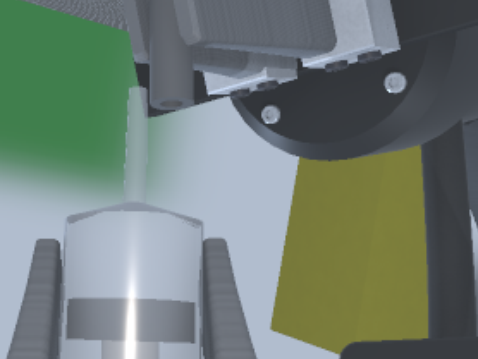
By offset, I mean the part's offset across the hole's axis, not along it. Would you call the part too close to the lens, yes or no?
Yes
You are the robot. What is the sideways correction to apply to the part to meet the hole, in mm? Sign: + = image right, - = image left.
+5.9 mm
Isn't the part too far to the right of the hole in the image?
No
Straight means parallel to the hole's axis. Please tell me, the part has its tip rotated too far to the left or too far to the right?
Too far to the right.
